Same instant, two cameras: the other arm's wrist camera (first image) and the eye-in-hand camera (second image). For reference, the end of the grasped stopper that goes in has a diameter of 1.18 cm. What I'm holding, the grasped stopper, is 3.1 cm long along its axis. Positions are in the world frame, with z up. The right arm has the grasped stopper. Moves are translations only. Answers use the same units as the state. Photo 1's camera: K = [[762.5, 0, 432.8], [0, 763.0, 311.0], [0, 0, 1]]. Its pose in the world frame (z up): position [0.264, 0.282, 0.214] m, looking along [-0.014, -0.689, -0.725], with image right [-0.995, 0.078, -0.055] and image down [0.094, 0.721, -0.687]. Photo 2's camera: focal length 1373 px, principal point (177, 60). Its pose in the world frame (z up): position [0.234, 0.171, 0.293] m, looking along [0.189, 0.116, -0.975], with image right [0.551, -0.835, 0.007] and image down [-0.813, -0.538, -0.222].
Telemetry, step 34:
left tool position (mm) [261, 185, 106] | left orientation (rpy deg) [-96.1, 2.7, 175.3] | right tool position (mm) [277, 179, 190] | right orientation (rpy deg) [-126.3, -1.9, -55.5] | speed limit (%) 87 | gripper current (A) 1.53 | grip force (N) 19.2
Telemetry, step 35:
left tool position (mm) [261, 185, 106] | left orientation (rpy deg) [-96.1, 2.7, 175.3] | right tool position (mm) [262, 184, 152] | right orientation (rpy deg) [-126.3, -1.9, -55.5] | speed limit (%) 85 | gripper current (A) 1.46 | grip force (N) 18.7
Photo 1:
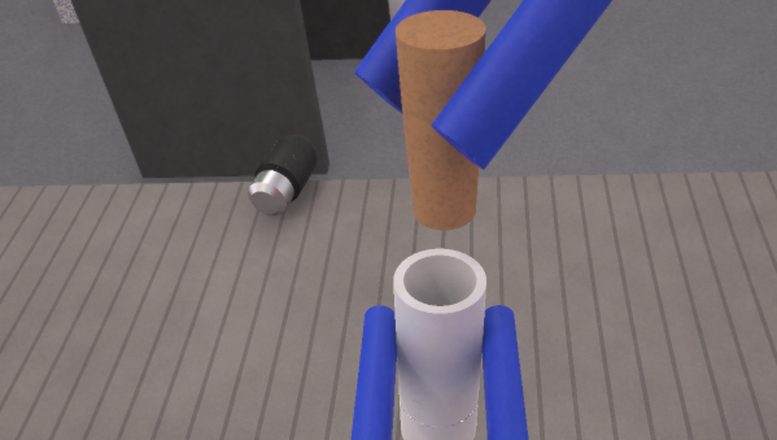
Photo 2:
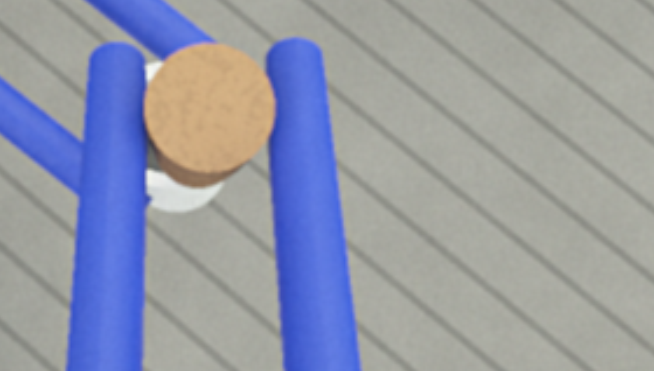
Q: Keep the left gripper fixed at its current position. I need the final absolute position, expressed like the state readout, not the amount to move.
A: [261, 185, 106]
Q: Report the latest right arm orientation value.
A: [-126.3, -1.9, -55.5]
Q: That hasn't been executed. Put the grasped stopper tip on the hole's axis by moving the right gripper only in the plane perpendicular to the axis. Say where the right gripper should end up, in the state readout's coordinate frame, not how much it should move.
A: [263, 189, 152]
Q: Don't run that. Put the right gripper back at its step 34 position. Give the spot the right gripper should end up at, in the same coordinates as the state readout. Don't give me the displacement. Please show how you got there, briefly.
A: Now at [262, 184, 152]
Move by [15, -5, 38]
x: 262 + 15 = 277
y: 184 - 5 = 179
z: 152 + 38 = 190
=> [277, 179, 190]
